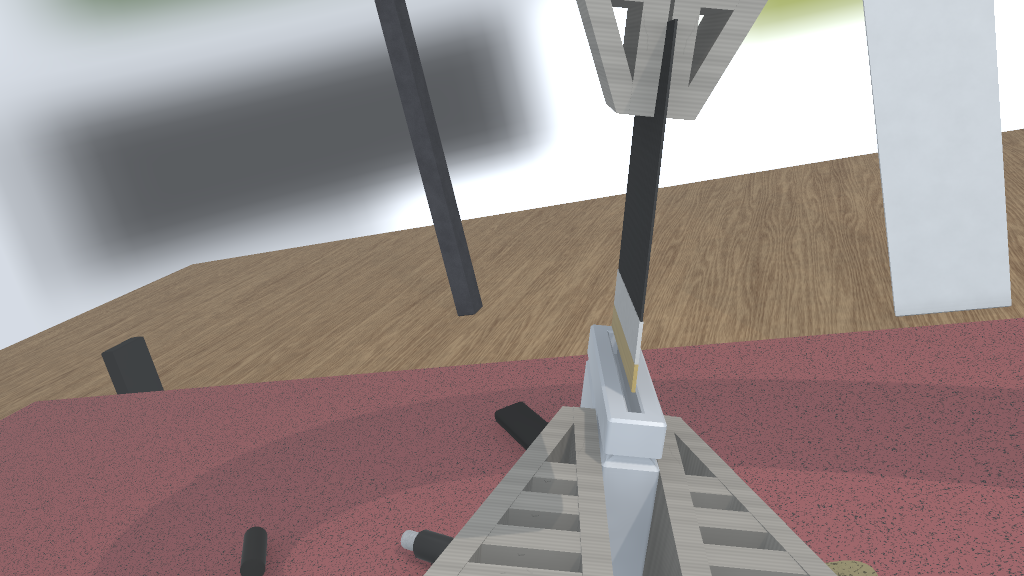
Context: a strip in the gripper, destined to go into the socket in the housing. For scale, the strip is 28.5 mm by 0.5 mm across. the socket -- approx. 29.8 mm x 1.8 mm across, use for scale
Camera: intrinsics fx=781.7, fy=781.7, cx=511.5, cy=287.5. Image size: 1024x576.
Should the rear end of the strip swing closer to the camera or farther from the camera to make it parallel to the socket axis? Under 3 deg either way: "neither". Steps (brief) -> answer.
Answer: If it were straight, the strip would be seen about 69° from end-on
It's seen about 70° from end-on
Its rear end leans 70 - 69 = 1° farther from the camera, so its tip points closer to the camera
Answer: neither

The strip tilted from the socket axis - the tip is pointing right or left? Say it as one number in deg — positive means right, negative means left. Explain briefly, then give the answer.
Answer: Tip at [622, 355]
30 mm back along its center line: [643, 157]
If it were straight, that would be at [649, 158]
The difference has a component of 5.9 px left
At about 7.15 px/mm, that's 5.9 / 7.15 = 0.8 mm
Its rear end leans asin(0.8 / 30) = 2° that way, so its tip points right
Answer: 2

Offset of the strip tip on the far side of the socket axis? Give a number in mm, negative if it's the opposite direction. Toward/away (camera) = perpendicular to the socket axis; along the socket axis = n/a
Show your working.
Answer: Tip at [622, 355], socket at [623, 366]
Gap along the axis ≈ 0.6 mm
Pushed straight in, it lands at [621, 359]
Its miss has a component of 6.9 px farther from the camera
Scale that way ≈ 2.49 px/mm
Offset = 6.9 / 2.49 = 2.8 mm
Answer: 2.8

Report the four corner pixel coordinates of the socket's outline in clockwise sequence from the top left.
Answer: [608, 331], [619, 332], [642, 412], [628, 410]

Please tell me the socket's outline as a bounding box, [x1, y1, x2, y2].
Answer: [608, 331, 642, 412]

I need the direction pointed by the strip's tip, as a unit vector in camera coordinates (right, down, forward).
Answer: [-0.07, 0.96, 0.27]

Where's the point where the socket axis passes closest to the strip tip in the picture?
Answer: [624, 362]
